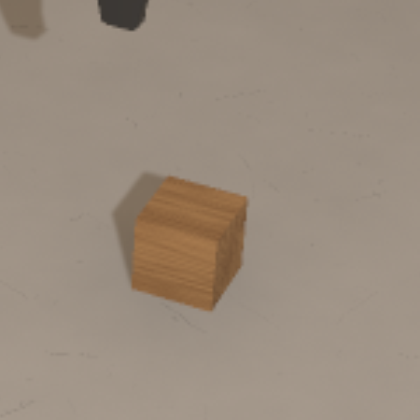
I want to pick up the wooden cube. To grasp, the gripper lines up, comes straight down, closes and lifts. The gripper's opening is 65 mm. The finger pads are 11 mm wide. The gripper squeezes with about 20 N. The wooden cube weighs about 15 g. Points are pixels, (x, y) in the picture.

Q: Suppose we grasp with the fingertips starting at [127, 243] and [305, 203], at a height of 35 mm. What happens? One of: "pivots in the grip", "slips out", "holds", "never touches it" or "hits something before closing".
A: never touches it
